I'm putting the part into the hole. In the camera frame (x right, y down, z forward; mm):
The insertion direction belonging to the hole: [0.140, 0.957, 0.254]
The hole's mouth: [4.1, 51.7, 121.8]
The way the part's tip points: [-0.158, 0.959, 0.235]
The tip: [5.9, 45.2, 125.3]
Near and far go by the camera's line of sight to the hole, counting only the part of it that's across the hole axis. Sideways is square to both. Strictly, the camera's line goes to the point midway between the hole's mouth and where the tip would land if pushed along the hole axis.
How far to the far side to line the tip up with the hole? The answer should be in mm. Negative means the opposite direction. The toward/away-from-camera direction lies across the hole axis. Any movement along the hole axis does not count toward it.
-5

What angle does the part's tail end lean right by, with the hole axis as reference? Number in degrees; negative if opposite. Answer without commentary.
17

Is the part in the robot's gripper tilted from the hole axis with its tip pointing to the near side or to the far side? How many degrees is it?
0°

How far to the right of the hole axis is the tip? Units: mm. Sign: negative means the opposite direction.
3
